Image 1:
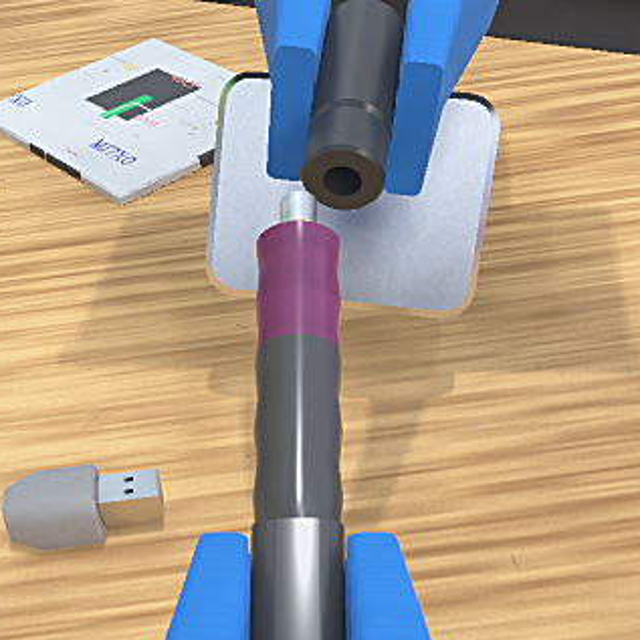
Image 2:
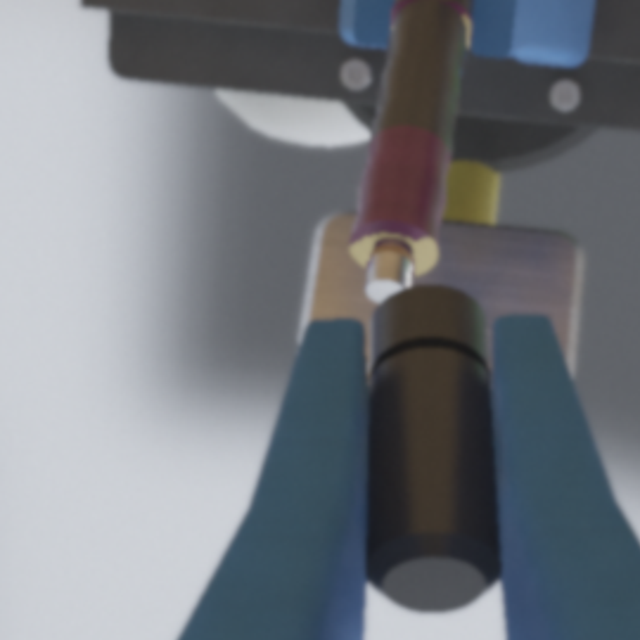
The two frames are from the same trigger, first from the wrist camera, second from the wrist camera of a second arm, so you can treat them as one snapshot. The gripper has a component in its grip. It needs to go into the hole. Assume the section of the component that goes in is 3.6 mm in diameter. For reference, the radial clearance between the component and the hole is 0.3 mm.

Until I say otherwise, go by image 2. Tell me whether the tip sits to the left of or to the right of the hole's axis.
left
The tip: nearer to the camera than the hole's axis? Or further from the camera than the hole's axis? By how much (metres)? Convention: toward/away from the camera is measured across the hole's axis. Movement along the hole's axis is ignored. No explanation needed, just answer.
further, 0.0078 m
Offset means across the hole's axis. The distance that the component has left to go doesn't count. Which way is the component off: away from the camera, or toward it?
away
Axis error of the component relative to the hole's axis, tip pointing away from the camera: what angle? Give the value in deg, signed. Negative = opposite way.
9
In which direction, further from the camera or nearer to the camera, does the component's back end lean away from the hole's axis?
nearer
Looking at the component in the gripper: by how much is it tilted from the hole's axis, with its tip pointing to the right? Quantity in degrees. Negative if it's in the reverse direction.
-7
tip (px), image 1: [298, 202]
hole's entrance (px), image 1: [342, 181]
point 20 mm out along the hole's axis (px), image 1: [319, 331]
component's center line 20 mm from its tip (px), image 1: [298, 393]
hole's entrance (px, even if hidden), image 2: [428, 322]
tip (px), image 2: [386, 292]
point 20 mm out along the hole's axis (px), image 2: [425, 158]
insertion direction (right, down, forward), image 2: [0.01, 0.75, -0.66]
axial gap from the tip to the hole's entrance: 0.0114 m
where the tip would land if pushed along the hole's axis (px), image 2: [385, 390]
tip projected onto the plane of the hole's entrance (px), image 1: [313, 116]
